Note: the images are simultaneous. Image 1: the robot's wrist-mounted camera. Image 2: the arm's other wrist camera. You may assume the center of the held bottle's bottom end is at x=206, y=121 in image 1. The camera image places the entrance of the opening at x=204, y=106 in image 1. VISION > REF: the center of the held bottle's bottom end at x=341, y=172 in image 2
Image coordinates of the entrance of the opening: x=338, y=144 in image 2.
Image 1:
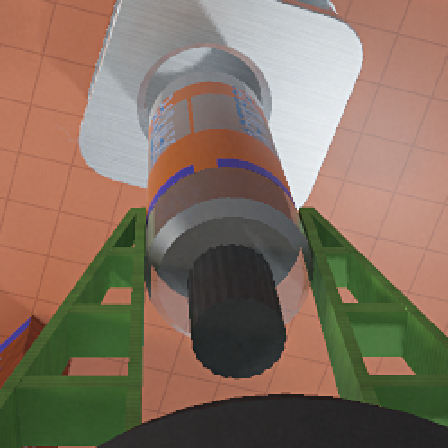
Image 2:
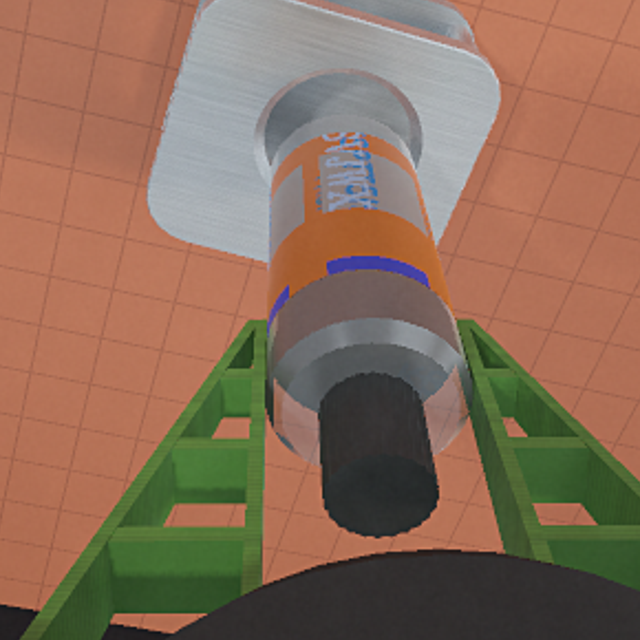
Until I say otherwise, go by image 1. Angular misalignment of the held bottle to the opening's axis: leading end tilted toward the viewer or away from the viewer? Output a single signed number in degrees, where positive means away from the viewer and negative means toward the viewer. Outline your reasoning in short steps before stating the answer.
Leading end at x=206, y=121
50 mm back along its center line: x=226, y=255
If it were straight, that would be at x=226, y=258
The difference has a component of 2.6 px toward the viewer
At about 5.3 px/mm, that's 2.6 / 5.3 = 0.5 mm
Its tail end leans asin(0.5 / 50) = 1° that way, so its leading end points away from the viewer
Answer: 1
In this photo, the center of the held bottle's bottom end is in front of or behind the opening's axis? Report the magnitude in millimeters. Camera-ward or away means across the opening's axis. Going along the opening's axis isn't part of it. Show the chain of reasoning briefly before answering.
Image 1: leading end at x=206, y=121, opening at x=204, y=106
Image 2: leading end at x=341, y=172, opening at x=338, y=144
Let g be the gap along the axis, d the offset away from image 1's camera, and s the offset to the right in image 1
s ≈ -0.1 mm
In image 1 it looks 3.5 mm out along the axis: 0.43 g + 0.9 d = 3.5
In image 2 it looks 5.1 mm out along the axis: 0.5 g - 0.87 d + 0.02 s = 5.1
Solving: g = 9.3 mm, d = -0.5 mm
Answer: in front, 0.5 mm
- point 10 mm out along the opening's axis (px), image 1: x=206, y=124
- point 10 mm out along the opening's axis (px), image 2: x=341, y=171
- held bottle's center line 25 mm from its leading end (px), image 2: x=351, y=256
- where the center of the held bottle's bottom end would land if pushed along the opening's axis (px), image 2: x=338, y=147
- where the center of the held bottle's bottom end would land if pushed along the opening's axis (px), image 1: x=203, y=104
